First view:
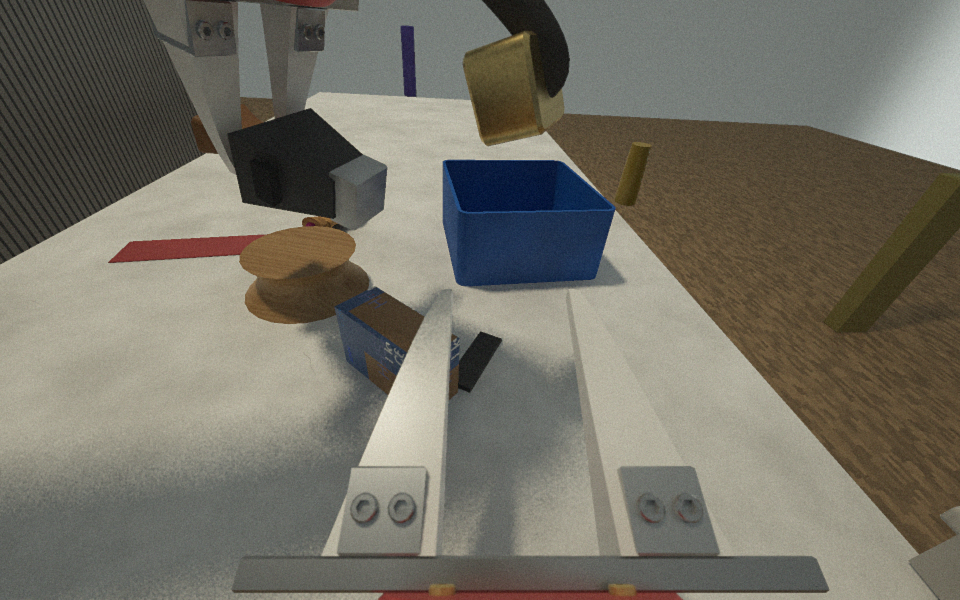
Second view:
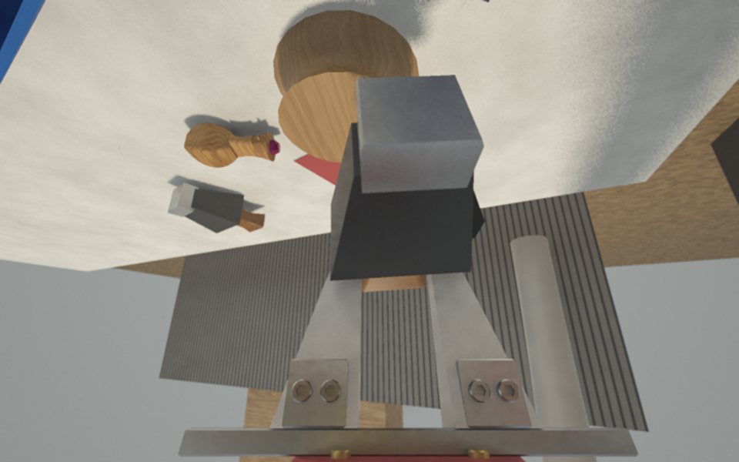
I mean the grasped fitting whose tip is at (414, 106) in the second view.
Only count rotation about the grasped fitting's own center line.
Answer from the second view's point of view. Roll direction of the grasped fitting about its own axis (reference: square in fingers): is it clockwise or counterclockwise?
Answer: counterclockwise
